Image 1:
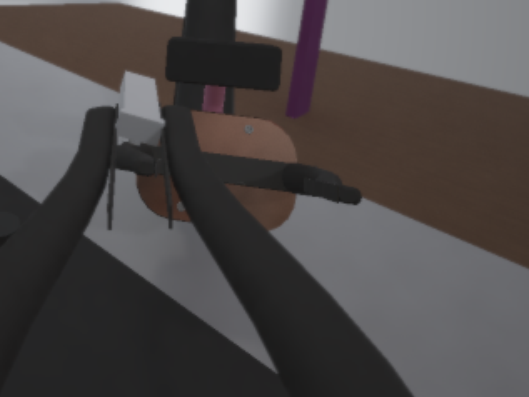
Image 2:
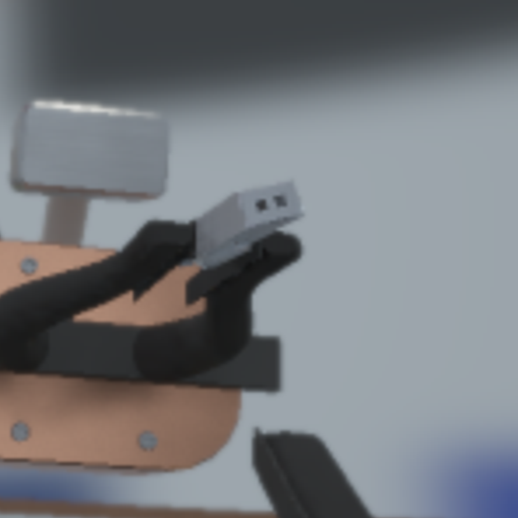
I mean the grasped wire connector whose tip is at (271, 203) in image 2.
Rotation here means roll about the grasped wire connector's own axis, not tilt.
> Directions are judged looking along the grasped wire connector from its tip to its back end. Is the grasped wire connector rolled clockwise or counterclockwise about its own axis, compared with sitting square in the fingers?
counterclockwise
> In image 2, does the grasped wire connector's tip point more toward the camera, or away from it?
toward
